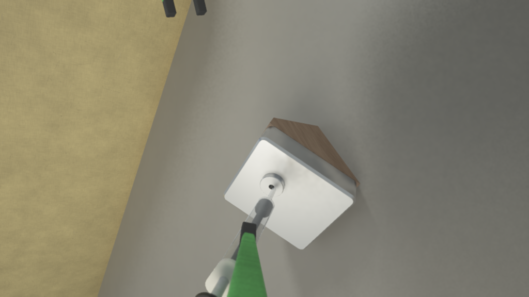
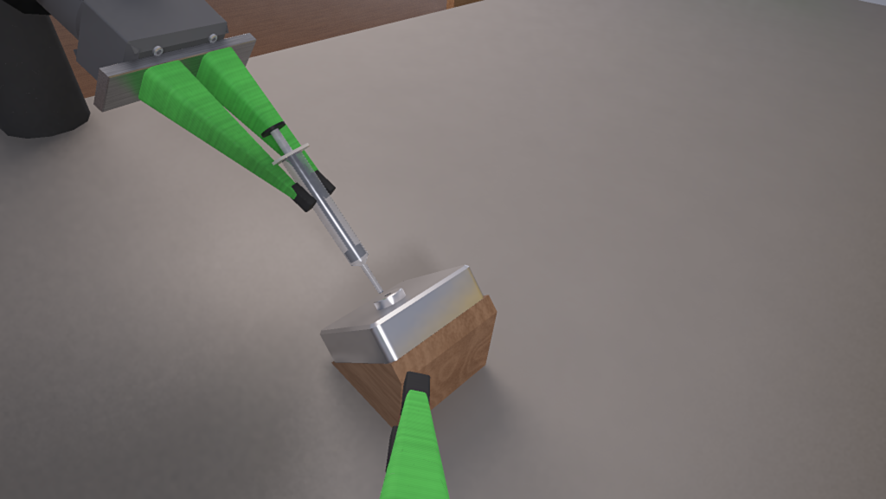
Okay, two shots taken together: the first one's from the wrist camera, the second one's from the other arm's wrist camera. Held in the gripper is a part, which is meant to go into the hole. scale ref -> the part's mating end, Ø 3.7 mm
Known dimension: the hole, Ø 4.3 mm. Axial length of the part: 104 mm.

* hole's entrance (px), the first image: (271, 187)
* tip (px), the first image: (274, 189)
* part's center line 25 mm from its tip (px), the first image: (264, 206)
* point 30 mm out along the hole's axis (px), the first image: (258, 213)
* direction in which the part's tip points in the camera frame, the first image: [0.27, -0.31, 0.91]
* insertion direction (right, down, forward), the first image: [0.30, -0.45, 0.85]
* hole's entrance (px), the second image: (387, 294)
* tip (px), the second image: (381, 292)
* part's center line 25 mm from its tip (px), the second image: (356, 255)
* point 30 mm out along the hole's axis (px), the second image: (363, 246)
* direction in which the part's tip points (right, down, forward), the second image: [0.51, 0.83, 0.23]
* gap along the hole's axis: 2.7 mm
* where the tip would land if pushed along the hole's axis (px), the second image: (383, 296)
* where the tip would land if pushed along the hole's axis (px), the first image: (275, 187)

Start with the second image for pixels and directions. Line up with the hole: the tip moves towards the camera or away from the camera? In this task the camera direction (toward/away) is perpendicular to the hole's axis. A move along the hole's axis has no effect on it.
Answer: towards

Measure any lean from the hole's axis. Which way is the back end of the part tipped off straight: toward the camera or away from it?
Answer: The back end is tipped toward the camera.

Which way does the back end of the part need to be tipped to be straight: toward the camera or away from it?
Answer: The back end needs to be tipped away from the camera.

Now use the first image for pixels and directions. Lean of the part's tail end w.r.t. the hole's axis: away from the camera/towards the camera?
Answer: towards
